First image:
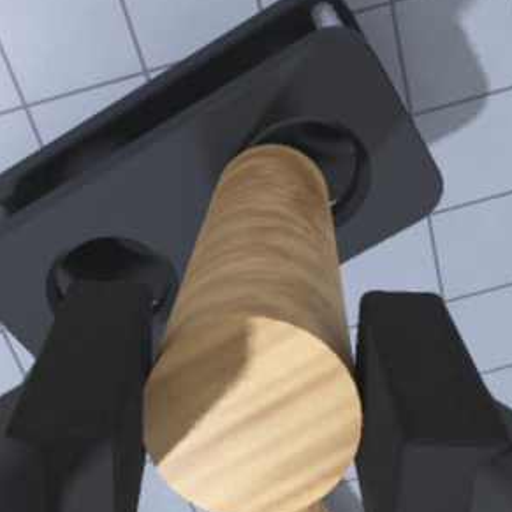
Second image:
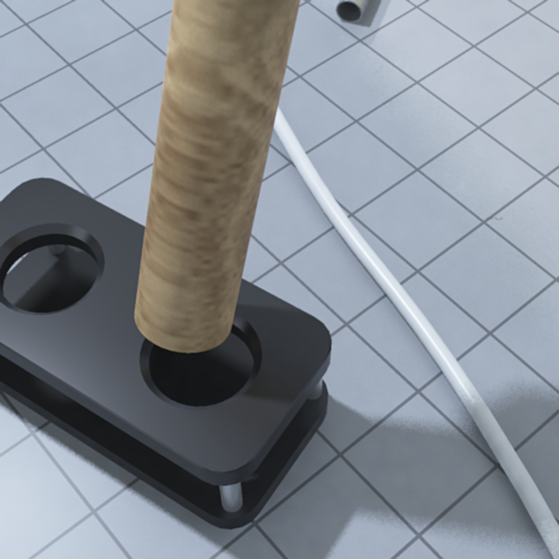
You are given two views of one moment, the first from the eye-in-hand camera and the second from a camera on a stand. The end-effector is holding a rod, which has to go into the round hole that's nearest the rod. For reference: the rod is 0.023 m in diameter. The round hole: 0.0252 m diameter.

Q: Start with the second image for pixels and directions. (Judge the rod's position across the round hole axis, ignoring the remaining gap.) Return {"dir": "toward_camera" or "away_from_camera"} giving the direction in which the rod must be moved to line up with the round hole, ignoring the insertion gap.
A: {"dir": "toward_camera"}

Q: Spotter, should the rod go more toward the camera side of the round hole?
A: Yes

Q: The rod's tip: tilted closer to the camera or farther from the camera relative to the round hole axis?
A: Closer

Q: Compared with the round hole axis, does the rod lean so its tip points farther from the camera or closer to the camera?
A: Closer

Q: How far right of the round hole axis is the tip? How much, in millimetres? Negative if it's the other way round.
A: -2.7

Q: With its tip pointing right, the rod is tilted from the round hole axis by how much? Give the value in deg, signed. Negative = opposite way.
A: -14
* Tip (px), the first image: (271, 200)
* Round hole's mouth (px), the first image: (302, 180)
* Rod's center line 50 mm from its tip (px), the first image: (265, 269)
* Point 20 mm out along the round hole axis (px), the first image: (318, 229)
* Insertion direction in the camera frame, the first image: [-0.11, -0.56, 0.82]
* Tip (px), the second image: (183, 318)
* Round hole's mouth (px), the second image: (200, 355)
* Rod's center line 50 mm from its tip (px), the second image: (213, 137)
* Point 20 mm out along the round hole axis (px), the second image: (194, 308)
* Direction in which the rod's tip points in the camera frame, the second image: [-0.19, 0.76, 0.62]
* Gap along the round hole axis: 6.5 mm
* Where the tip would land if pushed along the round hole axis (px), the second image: (186, 333)
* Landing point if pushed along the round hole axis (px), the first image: (267, 185)
